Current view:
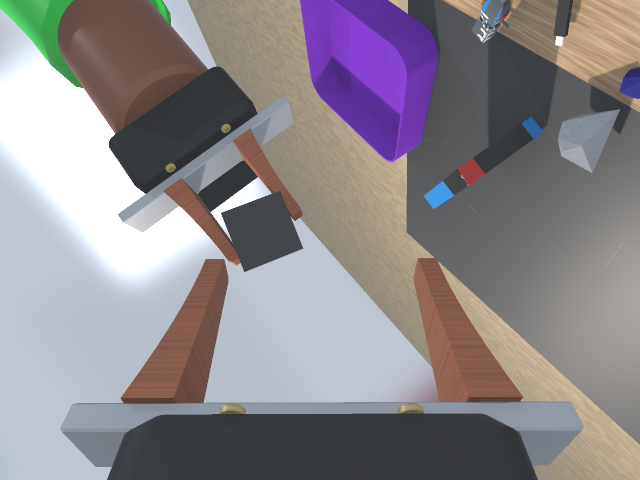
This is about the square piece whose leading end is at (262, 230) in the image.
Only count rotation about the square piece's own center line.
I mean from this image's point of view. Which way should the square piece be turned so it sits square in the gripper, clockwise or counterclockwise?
counterclockwise
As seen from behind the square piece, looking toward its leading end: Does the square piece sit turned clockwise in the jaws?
no
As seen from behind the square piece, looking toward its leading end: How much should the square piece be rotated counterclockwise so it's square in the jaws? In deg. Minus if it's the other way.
-16
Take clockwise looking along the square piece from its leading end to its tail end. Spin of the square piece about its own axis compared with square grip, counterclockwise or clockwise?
clockwise
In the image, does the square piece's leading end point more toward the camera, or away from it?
toward
